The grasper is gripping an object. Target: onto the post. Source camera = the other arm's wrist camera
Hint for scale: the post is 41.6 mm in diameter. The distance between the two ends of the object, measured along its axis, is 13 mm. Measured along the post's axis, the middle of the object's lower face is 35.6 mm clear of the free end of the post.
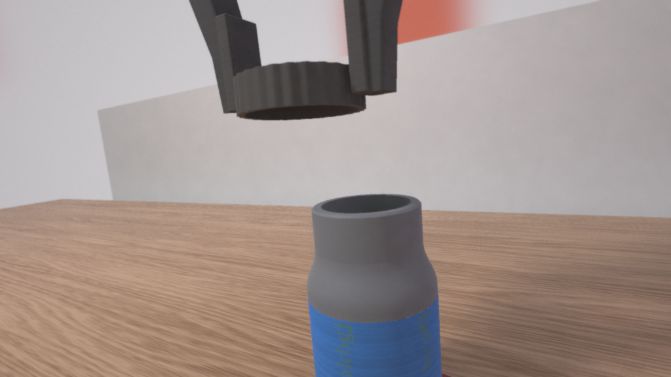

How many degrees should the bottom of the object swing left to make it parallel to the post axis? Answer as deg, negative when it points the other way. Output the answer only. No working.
-1

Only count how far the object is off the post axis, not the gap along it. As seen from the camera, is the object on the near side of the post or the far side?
far

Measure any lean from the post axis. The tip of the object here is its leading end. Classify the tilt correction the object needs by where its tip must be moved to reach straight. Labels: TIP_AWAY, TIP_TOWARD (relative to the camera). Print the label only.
TIP_AWAY

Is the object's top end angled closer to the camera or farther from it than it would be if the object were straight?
It's angled farther from the camera.

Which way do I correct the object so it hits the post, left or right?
right

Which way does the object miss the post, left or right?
left

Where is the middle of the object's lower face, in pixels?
[302, 113]

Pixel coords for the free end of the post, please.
[365, 203]

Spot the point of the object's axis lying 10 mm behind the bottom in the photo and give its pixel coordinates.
[300, 86]

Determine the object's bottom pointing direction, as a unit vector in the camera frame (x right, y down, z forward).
[0.07, 0.99, 0.11]

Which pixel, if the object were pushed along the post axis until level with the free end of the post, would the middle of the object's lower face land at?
[311, 206]

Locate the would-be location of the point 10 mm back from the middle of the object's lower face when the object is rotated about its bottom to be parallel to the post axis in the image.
[299, 86]
